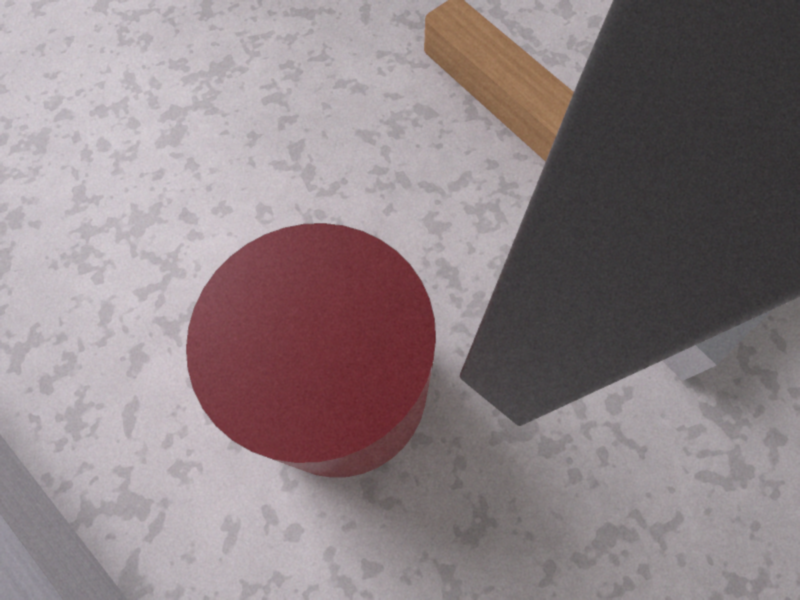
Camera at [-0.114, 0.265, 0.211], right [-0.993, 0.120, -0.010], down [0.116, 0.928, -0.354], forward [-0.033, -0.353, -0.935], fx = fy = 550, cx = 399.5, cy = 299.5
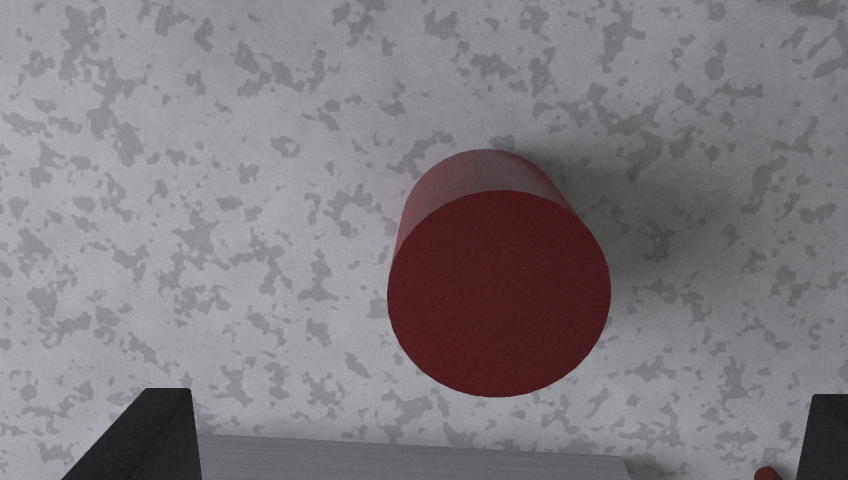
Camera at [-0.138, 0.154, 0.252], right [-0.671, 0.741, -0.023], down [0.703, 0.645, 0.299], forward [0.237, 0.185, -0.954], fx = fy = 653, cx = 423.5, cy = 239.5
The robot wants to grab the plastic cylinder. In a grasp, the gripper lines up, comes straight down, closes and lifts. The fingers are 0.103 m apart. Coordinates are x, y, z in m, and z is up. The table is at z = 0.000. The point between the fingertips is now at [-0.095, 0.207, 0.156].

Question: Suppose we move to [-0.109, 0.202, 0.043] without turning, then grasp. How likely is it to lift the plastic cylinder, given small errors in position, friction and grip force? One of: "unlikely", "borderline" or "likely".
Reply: likely

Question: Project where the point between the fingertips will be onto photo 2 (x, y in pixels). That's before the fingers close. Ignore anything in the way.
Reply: [487, 208]

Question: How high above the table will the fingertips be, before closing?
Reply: 0.043 m

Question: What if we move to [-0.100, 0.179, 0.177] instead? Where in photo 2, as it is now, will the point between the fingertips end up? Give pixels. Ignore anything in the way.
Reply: [382, 399]

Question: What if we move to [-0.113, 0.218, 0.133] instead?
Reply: [589, 354]

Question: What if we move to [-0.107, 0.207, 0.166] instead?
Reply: [558, 438]

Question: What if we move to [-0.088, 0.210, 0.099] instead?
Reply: [466, 341]
